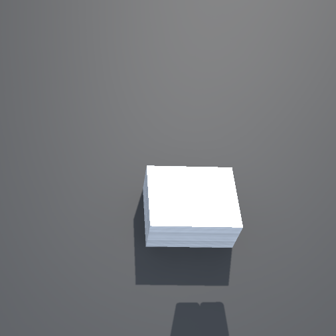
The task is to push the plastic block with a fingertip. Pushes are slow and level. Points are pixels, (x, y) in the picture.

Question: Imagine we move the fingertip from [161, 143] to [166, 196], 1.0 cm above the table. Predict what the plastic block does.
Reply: It slides, and turns counterclockwise by about 10° (seen from above).
